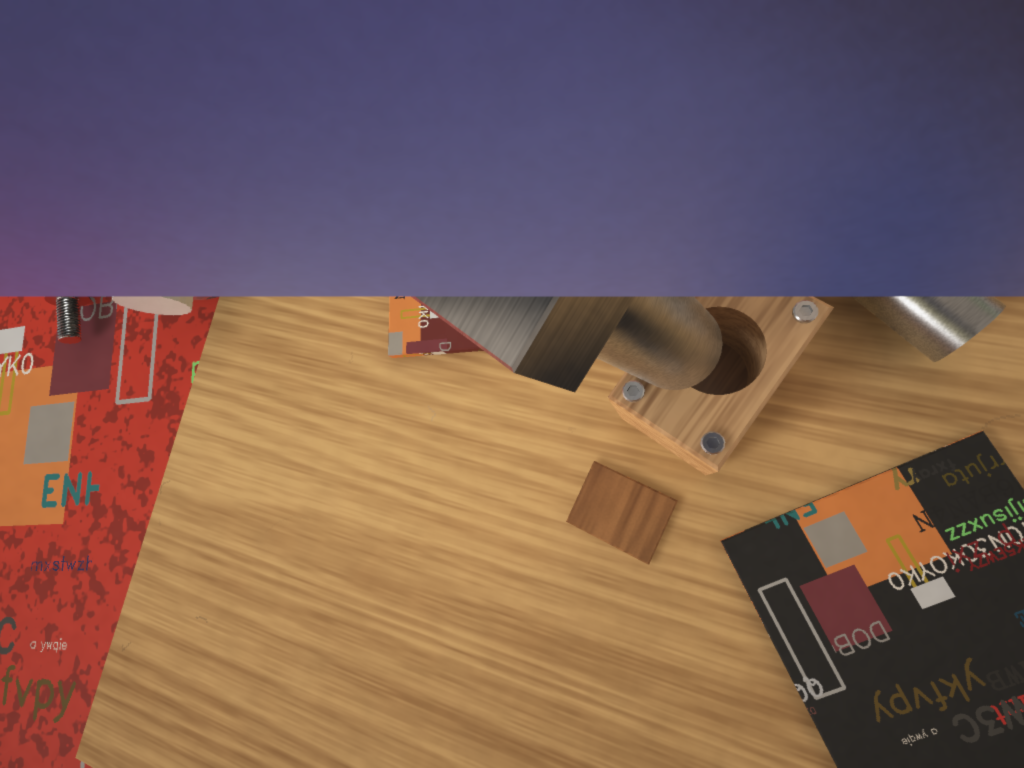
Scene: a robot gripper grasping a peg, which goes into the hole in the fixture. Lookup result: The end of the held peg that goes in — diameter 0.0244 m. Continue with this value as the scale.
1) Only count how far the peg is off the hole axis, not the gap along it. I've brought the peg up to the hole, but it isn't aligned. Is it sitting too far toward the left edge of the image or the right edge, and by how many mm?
The left edge, 11 mm

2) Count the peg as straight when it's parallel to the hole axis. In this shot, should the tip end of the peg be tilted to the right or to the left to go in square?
It should be tilted to the left.
